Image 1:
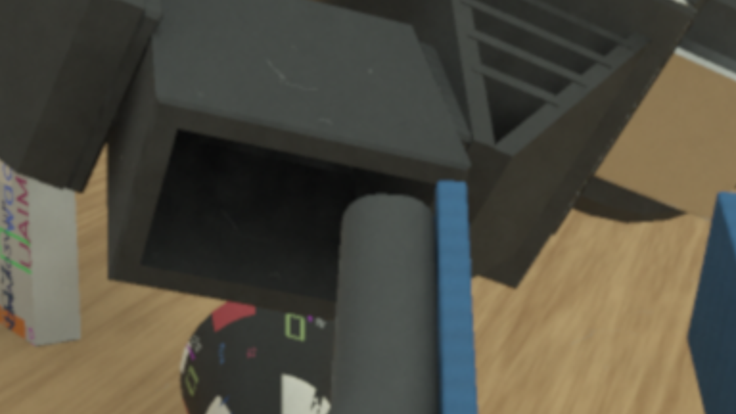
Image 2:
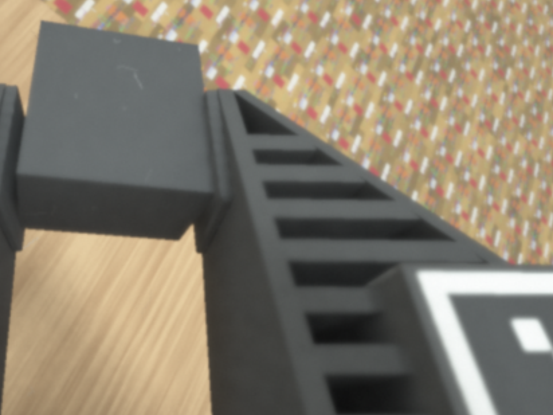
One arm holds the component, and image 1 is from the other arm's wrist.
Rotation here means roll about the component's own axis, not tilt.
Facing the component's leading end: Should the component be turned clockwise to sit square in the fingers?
yes
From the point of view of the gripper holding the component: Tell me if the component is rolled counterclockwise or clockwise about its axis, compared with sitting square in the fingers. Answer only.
clockwise
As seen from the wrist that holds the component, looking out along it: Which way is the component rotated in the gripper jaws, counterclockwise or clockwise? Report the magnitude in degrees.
clockwise, 9°
